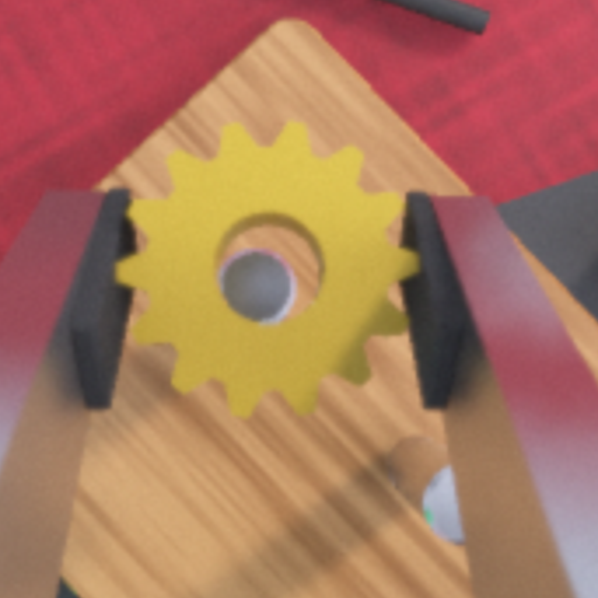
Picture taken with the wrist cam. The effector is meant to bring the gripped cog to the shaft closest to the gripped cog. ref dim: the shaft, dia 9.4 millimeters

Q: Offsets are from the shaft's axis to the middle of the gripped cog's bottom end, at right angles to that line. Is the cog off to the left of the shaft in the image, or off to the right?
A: It's off to the right.

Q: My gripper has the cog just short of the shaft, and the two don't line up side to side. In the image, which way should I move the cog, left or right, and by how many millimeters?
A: Left, 1.4 mm
